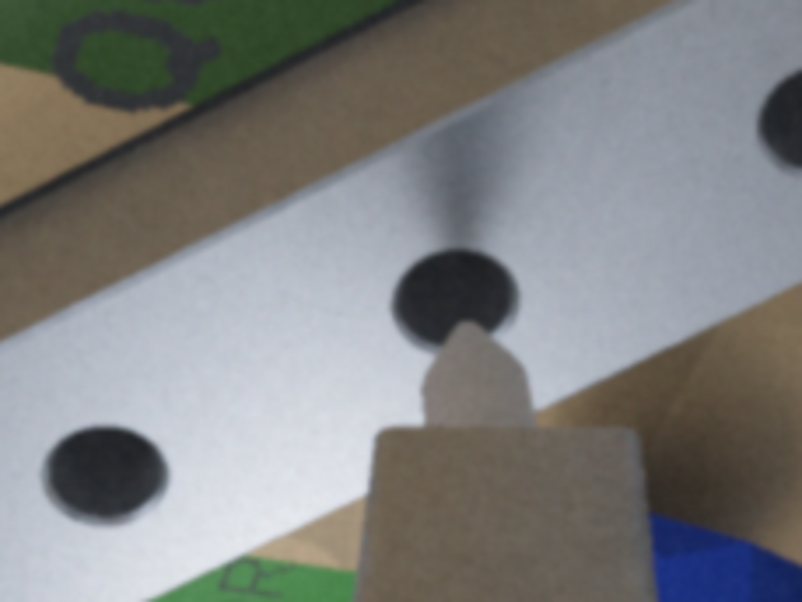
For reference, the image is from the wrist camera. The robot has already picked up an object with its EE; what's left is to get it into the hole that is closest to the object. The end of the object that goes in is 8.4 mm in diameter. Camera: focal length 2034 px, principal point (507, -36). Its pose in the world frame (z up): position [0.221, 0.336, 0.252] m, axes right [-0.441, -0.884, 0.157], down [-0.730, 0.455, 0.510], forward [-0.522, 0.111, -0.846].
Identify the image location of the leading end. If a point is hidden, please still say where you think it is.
(466, 332)
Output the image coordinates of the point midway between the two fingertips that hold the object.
(506, 589)
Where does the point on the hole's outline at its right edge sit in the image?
(513, 294)
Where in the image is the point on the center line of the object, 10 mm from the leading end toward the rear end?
(477, 407)
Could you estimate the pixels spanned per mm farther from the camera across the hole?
10.2
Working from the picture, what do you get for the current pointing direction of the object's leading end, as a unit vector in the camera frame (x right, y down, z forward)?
[-0.10, -0.41, 0.91]
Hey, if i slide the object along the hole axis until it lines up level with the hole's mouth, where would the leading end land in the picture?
(462, 300)
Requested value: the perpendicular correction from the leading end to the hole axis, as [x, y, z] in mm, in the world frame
[0.1, 0.6, 0.0]
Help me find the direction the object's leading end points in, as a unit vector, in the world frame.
[-0.13, 0.00, -0.99]
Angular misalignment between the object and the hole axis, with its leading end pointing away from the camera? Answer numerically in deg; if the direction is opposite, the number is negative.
+0.2
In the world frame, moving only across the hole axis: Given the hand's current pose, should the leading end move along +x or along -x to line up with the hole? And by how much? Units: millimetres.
0.1 mm +x
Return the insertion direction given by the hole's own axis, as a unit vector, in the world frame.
[-0.12, 0.00, -0.99]
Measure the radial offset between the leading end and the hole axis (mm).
0.6
